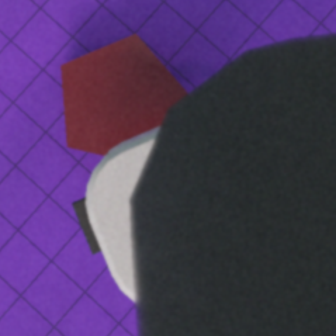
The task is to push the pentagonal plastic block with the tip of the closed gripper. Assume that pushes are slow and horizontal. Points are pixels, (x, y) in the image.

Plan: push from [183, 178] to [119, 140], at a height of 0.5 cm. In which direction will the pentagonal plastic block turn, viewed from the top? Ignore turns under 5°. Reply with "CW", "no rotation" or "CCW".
CW
